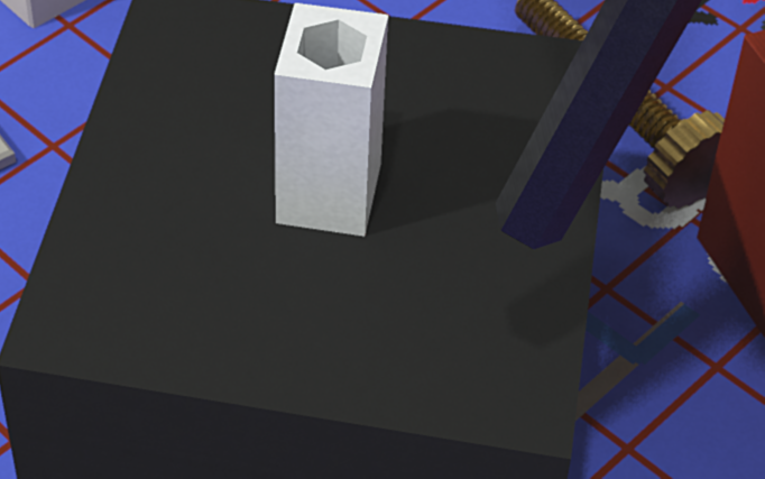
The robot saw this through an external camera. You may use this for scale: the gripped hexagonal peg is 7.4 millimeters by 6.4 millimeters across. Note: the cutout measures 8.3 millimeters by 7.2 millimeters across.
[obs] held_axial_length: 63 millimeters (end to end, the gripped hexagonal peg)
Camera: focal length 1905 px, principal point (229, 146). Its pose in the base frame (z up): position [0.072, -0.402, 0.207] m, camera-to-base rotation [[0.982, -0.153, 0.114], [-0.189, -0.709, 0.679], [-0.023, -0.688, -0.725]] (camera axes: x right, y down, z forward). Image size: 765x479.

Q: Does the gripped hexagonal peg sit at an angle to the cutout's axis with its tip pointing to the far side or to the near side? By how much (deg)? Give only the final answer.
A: near side, 5°
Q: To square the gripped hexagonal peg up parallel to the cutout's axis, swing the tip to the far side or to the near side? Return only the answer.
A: far side
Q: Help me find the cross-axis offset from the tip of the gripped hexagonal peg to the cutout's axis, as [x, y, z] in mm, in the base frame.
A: [-12.7, 30.5, 0.0]
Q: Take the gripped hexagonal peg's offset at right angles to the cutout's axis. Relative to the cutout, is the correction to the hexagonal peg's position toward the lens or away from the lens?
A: Away from the lens
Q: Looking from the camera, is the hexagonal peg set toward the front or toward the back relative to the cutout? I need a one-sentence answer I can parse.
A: It is set toward the front.
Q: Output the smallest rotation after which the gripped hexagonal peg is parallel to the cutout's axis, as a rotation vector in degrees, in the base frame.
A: [-1, -17, 0]
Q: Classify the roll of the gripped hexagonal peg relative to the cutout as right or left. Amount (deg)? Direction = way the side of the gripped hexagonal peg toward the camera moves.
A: right, 14°
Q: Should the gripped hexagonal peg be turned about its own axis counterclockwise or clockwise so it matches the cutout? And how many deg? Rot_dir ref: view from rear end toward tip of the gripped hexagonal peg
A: clockwise, 14°
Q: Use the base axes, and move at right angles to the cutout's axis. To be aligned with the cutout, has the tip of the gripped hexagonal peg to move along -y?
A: no
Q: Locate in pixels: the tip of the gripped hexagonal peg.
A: (526, 224)
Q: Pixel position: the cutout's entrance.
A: (332, 44)
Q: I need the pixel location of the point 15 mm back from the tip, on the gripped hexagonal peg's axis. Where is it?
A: (586, 118)
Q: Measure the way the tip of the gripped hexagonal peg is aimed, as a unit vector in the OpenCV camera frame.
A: [-0.27, 0.69, 0.67]
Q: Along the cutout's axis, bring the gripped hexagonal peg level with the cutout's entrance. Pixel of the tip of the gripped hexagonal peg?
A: (525, 231)
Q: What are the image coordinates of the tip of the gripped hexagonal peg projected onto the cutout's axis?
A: (332, 37)
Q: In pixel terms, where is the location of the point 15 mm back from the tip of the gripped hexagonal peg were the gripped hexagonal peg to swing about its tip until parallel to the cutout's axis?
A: (540, 119)
